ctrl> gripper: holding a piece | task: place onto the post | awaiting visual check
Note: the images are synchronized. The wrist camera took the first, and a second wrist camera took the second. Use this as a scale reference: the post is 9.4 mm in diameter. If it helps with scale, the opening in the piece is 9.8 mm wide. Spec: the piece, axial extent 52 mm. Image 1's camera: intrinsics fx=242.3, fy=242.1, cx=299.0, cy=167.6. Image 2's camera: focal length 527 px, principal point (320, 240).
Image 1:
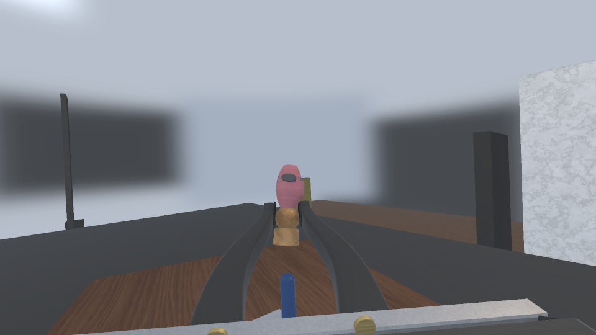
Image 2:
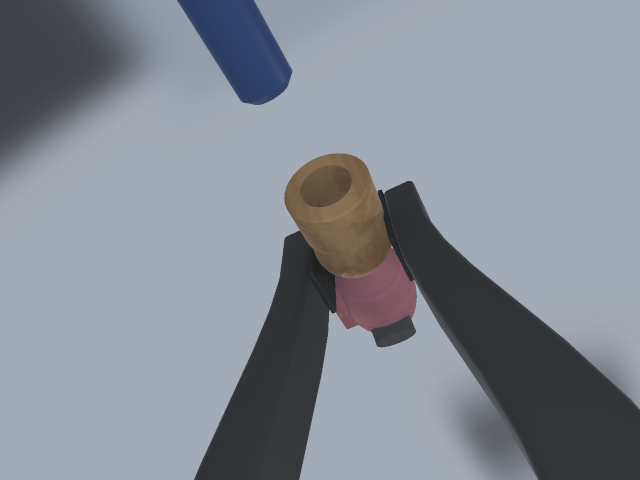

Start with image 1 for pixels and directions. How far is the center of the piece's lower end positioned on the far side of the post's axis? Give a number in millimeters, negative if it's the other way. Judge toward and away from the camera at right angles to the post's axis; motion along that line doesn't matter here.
0.1

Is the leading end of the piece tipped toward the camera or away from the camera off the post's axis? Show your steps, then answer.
If it were straight, the piece would be seen about 72° from end-on
It's seen about 86° from end-on
Its tail end leans 86 - 72 = 14° away from the camera, so its leading end points toward the camera
Answer: Toward
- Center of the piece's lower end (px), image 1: (285, 244)
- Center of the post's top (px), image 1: (287, 275)
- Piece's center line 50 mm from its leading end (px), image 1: (290, 169)
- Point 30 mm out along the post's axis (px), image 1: (285, 228)
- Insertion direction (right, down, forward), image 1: [0.04, 1.00, 0.01]
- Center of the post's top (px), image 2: (270, 92)
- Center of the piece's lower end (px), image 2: (325, 185)
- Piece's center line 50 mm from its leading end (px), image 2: (388, 313)
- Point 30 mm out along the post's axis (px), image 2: (349, 227)
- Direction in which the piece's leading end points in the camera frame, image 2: [-0.33, -0.56, -0.76]
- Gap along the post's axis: 19.6 mm
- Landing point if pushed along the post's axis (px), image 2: (270, 92)
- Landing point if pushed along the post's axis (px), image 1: (287, 275)

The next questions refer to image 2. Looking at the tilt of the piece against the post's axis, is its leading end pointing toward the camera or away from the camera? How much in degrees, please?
Toward, 15°
